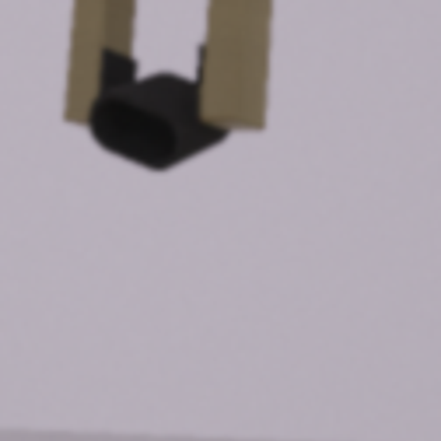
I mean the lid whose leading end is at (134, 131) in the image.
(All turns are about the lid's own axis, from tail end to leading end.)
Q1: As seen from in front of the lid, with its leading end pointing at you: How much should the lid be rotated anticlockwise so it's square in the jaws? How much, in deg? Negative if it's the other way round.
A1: 21
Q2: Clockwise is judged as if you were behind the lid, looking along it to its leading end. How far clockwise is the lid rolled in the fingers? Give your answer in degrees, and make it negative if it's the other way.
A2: -21
